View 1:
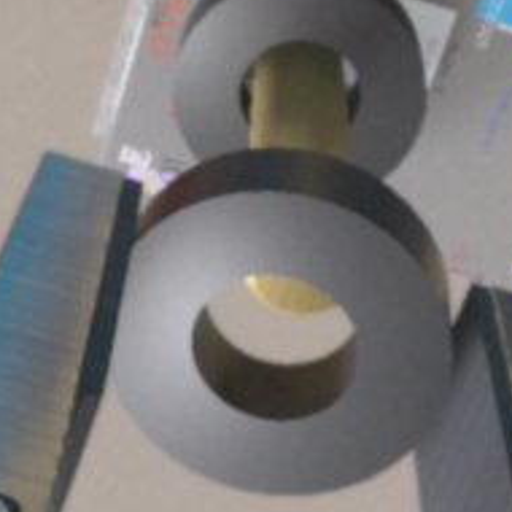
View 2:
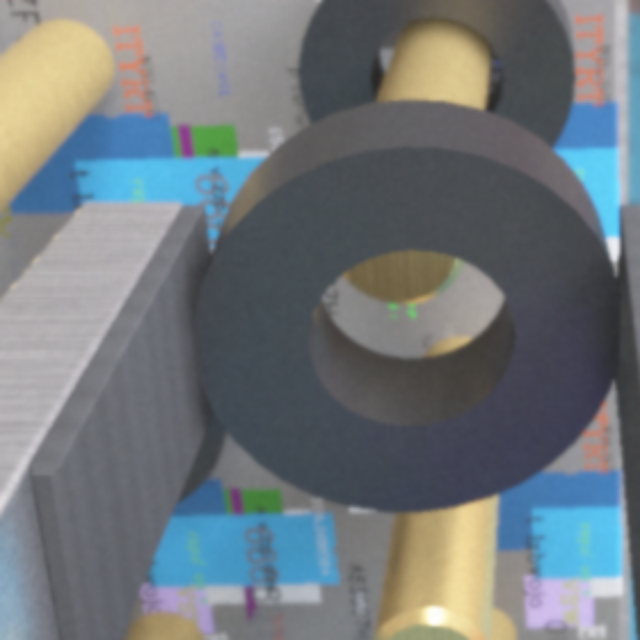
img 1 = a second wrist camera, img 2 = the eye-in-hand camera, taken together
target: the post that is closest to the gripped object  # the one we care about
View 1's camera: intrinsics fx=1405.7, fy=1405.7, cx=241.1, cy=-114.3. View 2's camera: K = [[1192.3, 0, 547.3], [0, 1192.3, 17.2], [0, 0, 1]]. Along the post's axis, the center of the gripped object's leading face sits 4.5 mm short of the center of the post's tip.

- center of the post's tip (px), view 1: [301, 271]
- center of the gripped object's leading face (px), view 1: [283, 295]
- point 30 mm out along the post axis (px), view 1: [304, 490]
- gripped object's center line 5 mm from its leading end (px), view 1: [278, 325]
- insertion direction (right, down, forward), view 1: [0.03, -0.32, 0.95]
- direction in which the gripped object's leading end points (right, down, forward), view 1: [0.12, -0.29, 0.95]
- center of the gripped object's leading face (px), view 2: [414, 277]
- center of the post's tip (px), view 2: [398, 251]
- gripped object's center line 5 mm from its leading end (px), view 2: [413, 312]
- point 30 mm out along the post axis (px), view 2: [340, 505]
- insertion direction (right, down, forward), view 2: [0.00, -0.34, 0.94]
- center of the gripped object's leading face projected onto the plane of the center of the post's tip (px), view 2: [419, 249]
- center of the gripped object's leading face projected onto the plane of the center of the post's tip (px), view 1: [283, 268]

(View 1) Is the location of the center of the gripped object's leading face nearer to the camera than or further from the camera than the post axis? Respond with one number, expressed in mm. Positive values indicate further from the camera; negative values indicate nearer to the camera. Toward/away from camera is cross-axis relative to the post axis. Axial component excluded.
-0.4

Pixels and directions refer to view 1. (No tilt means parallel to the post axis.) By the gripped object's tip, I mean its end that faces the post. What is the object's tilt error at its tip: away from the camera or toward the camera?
The tip is off by 1.6° away from the camera.

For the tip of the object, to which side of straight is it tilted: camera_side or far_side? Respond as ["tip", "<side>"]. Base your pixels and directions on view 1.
["tip", "far_side"]
